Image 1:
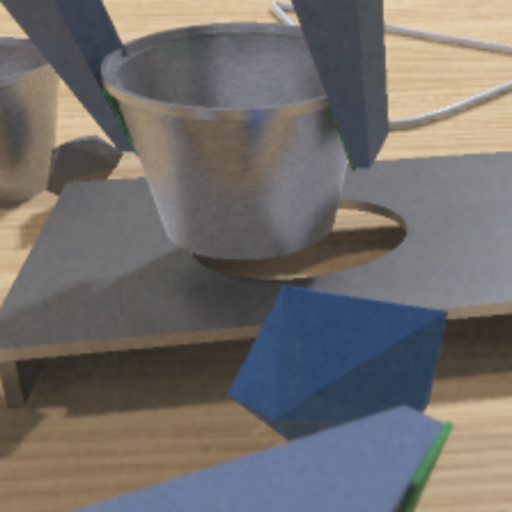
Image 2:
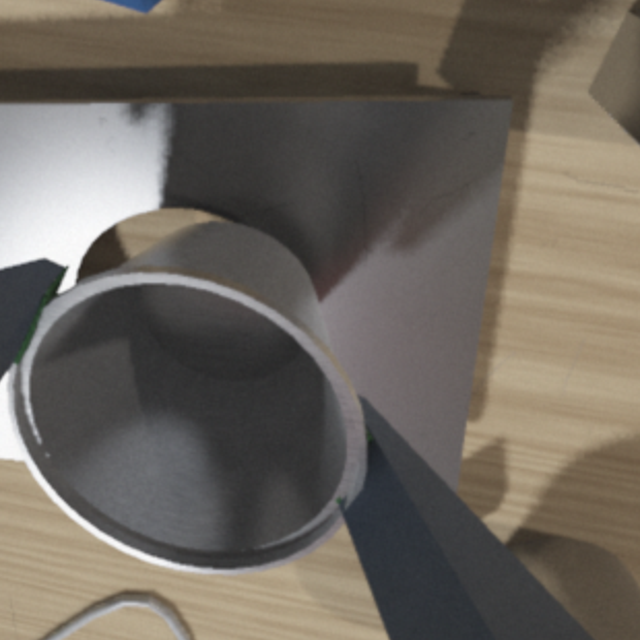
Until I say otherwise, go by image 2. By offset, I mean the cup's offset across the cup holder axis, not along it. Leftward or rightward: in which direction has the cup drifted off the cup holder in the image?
Rightward
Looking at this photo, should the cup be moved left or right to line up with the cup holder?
It should be moved left.
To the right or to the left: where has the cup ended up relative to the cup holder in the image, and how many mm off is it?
To the right, 7.3 mm
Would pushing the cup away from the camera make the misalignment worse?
No
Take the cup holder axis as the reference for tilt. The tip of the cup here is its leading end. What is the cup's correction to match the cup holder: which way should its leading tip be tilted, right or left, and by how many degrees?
Left, 5 degrees
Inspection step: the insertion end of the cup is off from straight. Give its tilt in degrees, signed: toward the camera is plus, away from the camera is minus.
-4°
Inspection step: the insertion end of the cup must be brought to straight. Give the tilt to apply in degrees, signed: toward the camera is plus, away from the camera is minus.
4°
